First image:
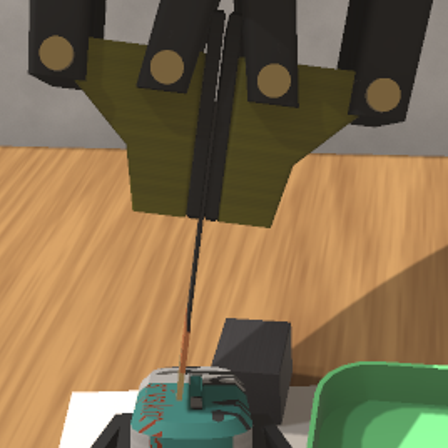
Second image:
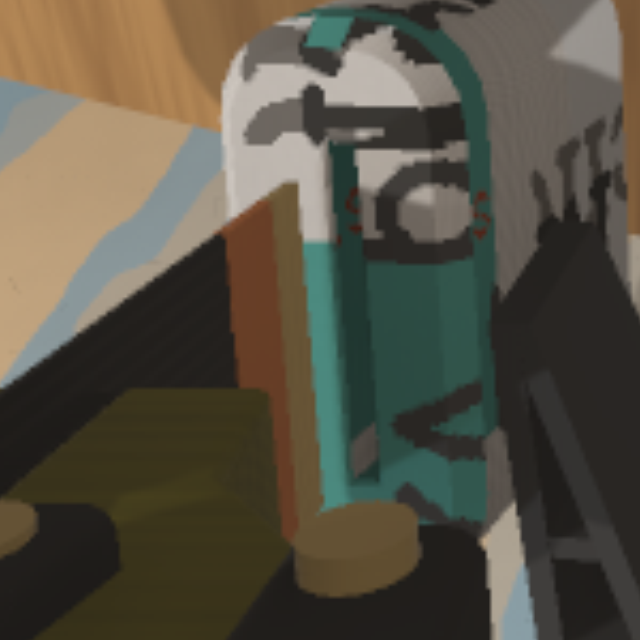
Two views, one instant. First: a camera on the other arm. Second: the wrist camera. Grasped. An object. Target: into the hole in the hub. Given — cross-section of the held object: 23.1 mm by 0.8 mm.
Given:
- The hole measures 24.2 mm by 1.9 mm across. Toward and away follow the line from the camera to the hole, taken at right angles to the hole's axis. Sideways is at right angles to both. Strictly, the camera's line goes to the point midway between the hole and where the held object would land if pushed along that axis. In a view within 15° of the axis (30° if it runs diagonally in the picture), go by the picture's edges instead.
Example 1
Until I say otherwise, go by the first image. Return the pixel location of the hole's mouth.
[196, 390]
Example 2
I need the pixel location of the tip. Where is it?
[180, 382]
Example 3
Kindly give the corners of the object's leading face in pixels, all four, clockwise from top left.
[178, 366], [183, 367], [181, 400], [176, 400]
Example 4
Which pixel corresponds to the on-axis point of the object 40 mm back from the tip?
[212, 124]
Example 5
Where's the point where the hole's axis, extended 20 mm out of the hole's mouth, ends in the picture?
[196, 264]
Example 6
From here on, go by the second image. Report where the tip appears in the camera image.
[305, 346]
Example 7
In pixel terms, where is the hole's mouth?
[352, 316]
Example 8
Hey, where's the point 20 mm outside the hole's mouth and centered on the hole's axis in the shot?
[171, 452]
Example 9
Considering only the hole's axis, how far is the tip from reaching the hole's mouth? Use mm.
1.7 mm
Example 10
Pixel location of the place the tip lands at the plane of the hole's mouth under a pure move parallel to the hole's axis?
[318, 336]
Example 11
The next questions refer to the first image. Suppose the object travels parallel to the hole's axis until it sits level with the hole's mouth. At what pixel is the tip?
[180, 393]
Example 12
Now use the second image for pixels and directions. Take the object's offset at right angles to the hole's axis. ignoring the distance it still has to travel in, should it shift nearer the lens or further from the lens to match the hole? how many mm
nearer the lens, 3.0 mm
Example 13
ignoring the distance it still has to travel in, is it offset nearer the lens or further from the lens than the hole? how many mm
further from the lens, 3.0 mm
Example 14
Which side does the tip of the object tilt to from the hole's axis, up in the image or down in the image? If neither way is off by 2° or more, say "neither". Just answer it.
Up
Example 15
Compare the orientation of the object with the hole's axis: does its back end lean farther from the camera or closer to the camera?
Closer
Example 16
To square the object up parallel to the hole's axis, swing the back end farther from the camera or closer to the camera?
Farther
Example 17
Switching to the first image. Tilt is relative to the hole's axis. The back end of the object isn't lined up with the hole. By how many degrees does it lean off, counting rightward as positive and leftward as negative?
+7°
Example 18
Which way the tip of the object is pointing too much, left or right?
It points too much to the left.
